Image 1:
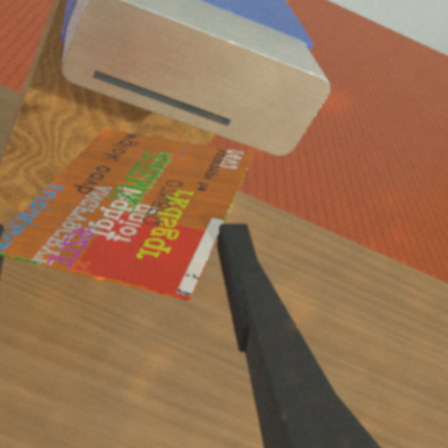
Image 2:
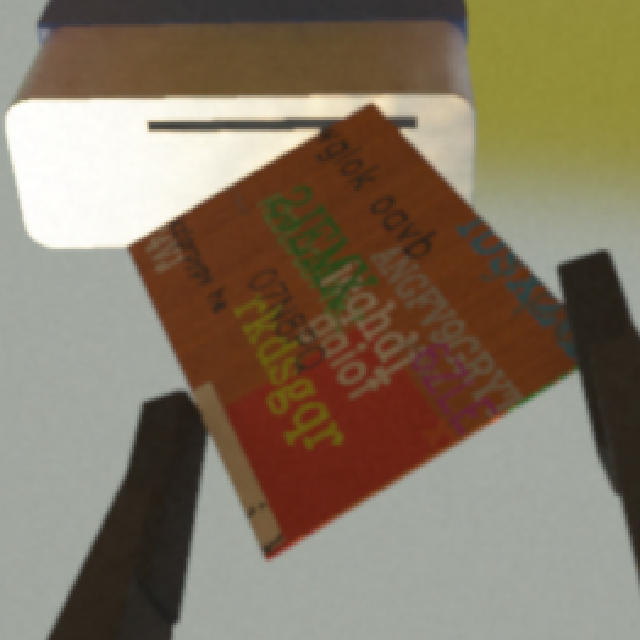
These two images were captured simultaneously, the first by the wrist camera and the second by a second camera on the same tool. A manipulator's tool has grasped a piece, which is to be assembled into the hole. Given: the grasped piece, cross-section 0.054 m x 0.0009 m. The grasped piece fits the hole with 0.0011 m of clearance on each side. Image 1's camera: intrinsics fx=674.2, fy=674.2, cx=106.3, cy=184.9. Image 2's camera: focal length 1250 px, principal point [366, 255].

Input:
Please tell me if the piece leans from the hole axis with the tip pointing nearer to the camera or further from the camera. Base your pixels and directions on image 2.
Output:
further

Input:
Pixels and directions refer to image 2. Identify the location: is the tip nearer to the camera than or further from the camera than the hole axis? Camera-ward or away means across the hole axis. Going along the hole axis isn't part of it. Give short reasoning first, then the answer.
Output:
Image 2: tip at [250, 173], hole at [282, 124]
Image 1: tip at [176, 141], hole at [163, 99]
Let g be the gap along the axis, d the offset away from image 2's camera, and s the offset to the right in image 2
s ≈ -4.8 mm
In image 2 it looks 9.9 mm out along the axis: 0.48 g + 0.88 d + 0.02 s = 9.9
In image 1 it looks 15.5 mm out along the axis: 0.46 g - 0.66 d - 0.6 s = 15.5
Solving: g = 24.5 mm, d = -2.0 mm
Answer: nearer

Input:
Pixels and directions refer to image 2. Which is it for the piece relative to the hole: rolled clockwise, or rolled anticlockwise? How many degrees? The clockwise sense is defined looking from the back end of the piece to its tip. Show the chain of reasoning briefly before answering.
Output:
Across its tip, its midline runs from [132, 242] to [366, 105]
Matched to the hole, that would run from [116, 201] to [376, 147]
So it's rolled about 22° anticlockwise
Answer: 22 deg anticlockwise

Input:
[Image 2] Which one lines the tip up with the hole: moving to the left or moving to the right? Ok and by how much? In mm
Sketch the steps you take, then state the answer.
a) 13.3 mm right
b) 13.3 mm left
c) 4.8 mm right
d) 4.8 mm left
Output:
Tip at [250, 173], hole at [282, 124]
Gap along the axis ≈ 24.6 mm
Pushed straight in, it lands at [259, 112]
Its miss has a component of 23.6 px to the left
Scale that way ≈ 4.87 px/mm
Offset = 23.6 / 4.87 = 4.8 mm
Answer: c

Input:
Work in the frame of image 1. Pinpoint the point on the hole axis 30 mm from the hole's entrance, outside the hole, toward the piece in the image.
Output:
[169, 139]

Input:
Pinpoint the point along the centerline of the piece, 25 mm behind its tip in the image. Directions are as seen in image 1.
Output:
[155, 171]

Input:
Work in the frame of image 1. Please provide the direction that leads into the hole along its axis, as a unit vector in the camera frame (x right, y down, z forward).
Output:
[0.00, -0.56, 0.83]

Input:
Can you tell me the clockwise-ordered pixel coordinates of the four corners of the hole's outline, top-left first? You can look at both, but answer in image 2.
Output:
[145, 120], [418, 115], [418, 129], [147, 133]

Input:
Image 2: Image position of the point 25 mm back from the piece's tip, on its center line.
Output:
[293, 237]

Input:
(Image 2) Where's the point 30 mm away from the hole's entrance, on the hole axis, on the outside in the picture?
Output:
[273, 201]

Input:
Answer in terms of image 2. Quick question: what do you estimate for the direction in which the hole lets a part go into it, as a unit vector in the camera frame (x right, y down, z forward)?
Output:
[0.00, -0.56, 0.83]

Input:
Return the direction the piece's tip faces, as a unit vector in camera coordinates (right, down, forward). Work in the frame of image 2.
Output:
[-0.37, -0.49, 0.79]

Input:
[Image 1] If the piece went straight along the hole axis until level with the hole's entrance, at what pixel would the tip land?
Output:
[170, 109]
